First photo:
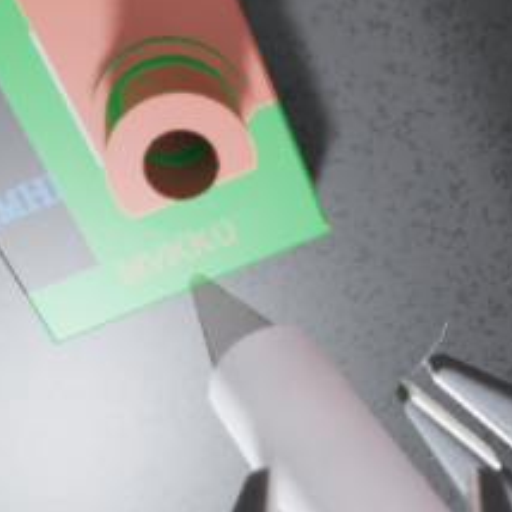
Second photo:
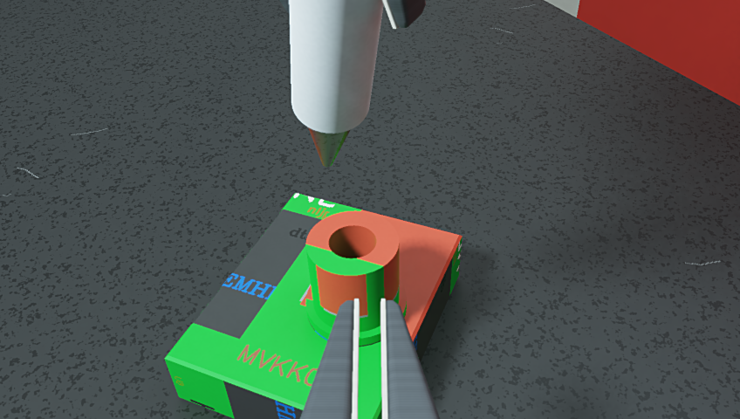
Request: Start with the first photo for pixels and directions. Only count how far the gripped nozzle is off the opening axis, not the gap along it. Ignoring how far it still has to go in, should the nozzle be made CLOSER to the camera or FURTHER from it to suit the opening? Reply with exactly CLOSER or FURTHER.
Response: CLOSER
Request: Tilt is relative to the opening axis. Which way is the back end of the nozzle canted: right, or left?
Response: It's canted right.
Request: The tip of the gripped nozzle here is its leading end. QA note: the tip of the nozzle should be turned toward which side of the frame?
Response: Right
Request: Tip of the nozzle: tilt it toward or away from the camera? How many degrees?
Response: Away, 12°
